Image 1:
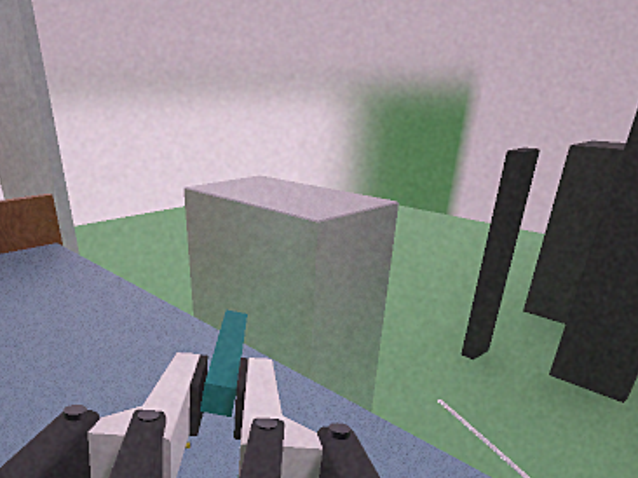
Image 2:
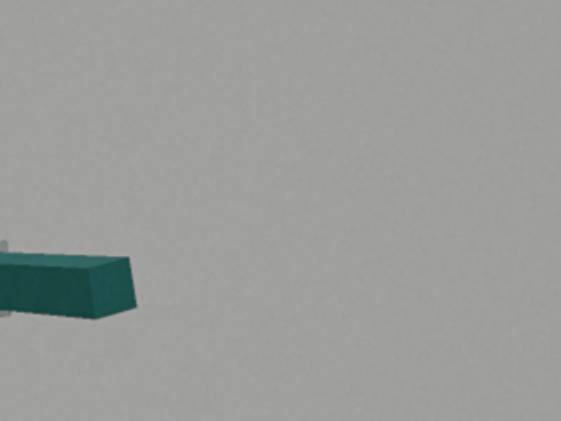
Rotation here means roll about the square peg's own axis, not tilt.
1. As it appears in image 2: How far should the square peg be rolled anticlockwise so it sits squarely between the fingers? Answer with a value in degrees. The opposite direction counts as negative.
-7.3
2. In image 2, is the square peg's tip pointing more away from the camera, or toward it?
Toward
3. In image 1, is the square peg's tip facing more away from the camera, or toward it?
Away
